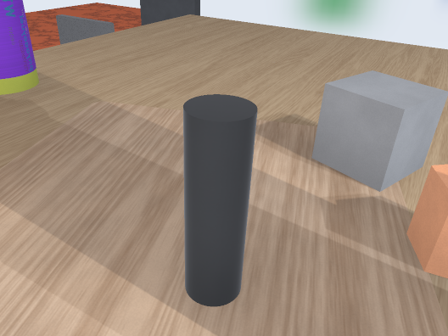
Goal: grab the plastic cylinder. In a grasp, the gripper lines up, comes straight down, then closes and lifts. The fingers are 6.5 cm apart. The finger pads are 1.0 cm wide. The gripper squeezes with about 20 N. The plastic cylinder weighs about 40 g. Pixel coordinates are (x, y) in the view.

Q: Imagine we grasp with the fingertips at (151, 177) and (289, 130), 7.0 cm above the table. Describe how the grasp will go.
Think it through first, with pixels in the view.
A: Way in: clear.
The fingers overlap it by 1.7 cm from their tips.
Width at the pads: 2.5 cm
Once gripped, the pads press on it head-on.
Weight: about 40 g
Center of mass: (216, 208), 0.3 cm horizontally from the middle of where it's gripped
The pads can hold that.
Answer: It's held firmly, and lifts cleanly.
